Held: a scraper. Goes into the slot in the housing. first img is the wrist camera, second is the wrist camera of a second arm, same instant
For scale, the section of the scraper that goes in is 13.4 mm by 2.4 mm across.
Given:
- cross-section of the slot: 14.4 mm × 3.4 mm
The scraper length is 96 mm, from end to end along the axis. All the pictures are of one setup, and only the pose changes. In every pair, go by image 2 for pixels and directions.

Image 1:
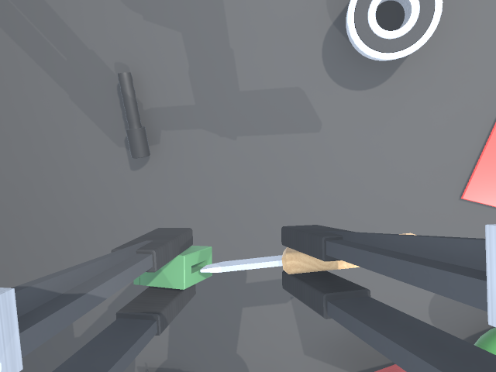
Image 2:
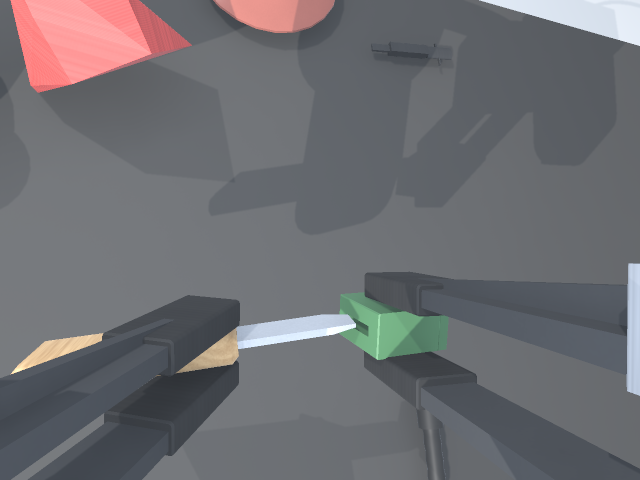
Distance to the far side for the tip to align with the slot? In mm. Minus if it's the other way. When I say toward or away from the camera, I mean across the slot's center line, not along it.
-1
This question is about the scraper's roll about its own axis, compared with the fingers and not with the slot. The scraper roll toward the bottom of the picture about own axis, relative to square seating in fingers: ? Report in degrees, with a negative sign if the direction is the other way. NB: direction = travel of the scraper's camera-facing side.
1
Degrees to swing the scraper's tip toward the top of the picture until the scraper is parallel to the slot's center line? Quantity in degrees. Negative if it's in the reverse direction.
-2
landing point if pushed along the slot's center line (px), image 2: (355, 320)

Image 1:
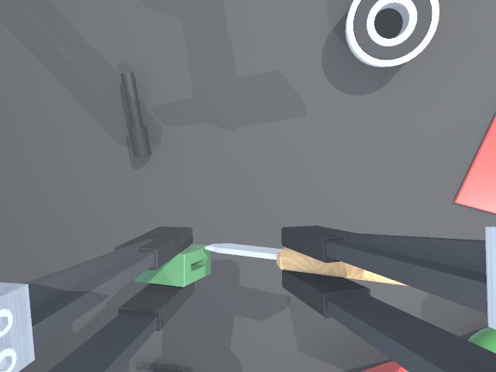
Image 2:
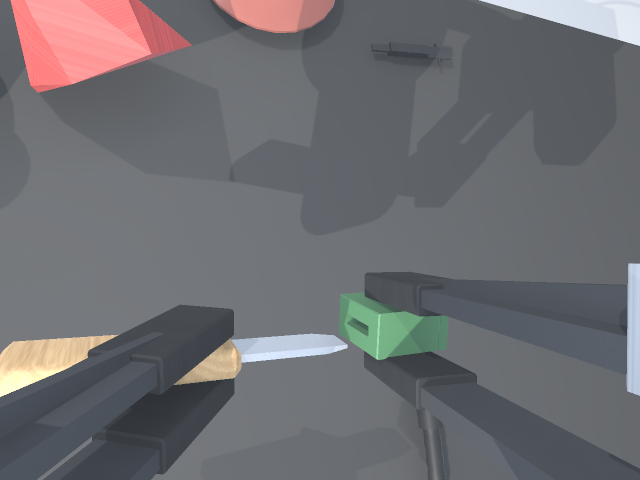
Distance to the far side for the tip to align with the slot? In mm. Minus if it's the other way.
-9
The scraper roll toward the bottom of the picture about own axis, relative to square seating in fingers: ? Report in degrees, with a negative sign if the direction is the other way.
0
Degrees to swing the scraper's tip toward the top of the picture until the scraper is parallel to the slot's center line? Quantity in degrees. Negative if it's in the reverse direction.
2
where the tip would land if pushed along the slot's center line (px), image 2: (345, 340)

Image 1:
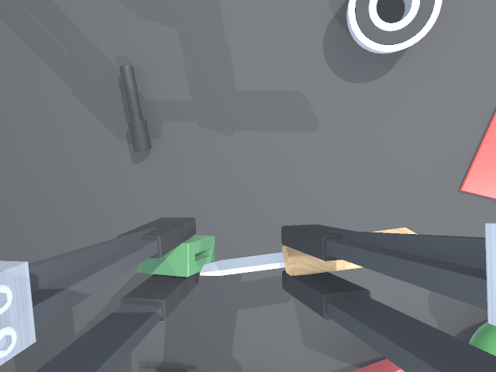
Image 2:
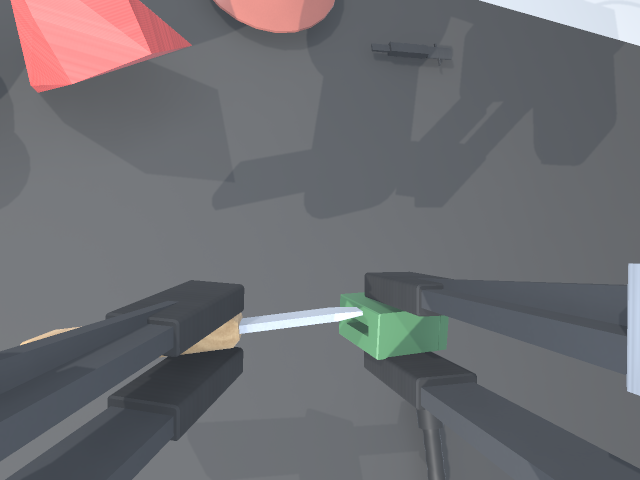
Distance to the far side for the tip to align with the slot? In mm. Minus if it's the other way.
6
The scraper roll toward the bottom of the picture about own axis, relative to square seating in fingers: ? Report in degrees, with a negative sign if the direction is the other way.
-8
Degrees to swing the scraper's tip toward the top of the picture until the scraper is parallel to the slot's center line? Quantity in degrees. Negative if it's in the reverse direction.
-1
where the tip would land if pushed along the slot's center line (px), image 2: (364, 310)

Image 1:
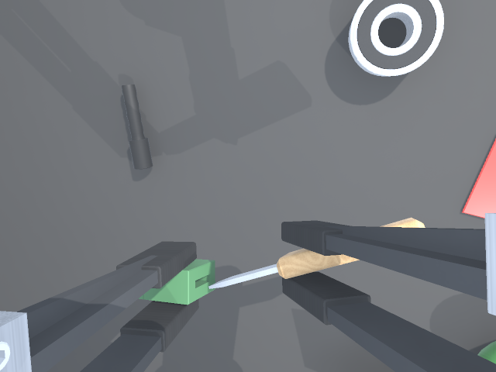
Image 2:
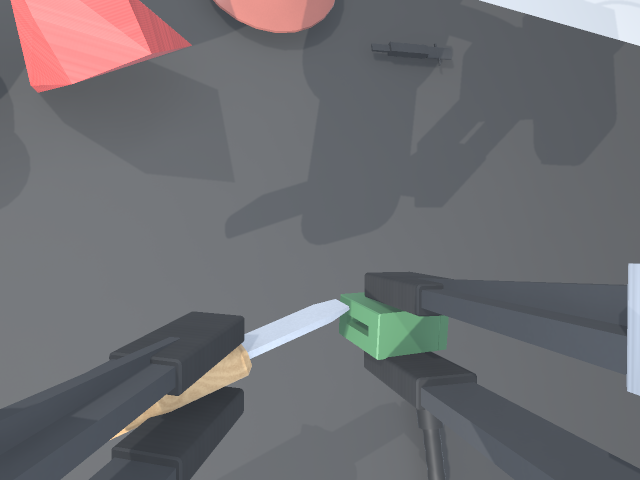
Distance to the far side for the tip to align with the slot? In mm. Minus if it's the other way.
-8
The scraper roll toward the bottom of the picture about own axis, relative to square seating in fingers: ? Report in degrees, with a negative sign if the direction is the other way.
2
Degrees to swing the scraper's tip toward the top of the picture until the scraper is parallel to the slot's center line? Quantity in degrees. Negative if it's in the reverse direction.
-17
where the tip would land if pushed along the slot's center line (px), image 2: (343, 303)

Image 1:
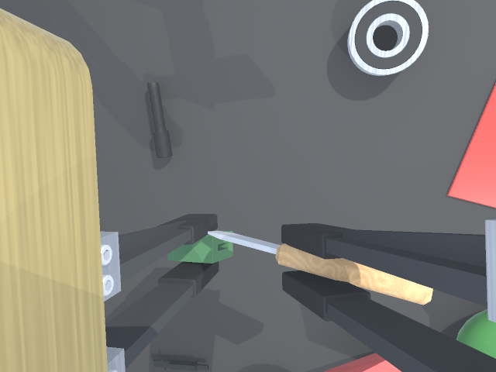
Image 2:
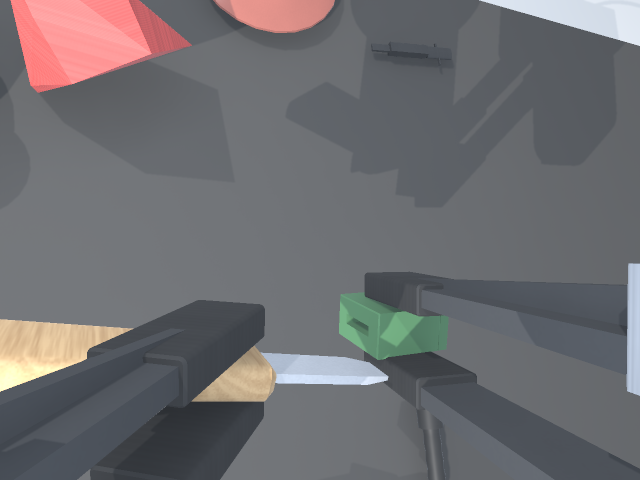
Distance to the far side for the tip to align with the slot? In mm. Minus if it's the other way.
11
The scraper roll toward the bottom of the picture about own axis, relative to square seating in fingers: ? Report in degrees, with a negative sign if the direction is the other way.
4
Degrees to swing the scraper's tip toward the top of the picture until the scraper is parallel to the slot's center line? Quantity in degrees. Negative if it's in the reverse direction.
9
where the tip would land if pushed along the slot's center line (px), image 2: (383, 370)

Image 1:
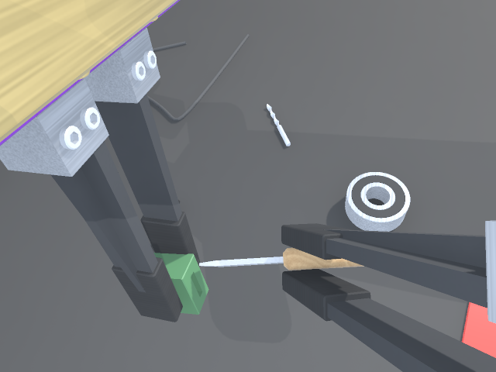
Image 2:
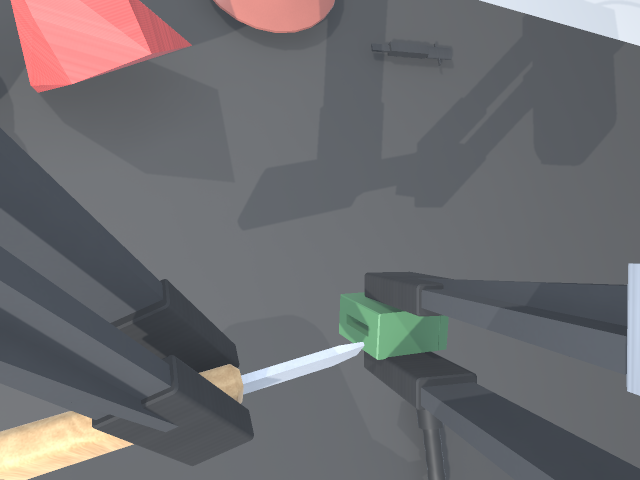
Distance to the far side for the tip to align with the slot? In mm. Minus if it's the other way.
6
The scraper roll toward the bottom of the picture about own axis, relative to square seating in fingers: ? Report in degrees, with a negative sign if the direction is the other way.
14
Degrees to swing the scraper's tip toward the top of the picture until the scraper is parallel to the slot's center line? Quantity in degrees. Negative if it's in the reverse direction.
-9
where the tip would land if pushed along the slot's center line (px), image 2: (370, 347)
